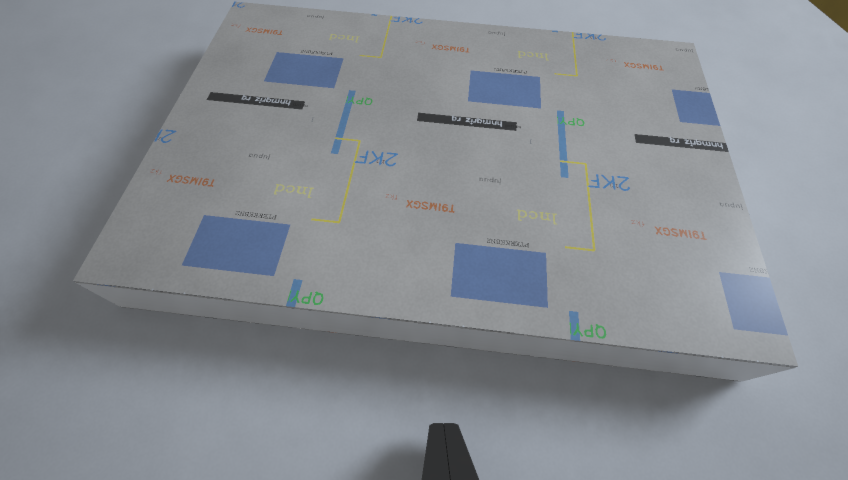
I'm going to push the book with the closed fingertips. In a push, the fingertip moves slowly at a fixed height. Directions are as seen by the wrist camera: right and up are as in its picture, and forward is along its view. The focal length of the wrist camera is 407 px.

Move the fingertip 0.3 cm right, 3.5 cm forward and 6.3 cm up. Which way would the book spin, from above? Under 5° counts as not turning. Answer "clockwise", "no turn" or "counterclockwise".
no turn

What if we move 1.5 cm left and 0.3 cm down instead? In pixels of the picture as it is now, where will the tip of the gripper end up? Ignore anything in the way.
(389, 445)

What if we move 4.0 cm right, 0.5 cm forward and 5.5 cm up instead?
(583, 234)
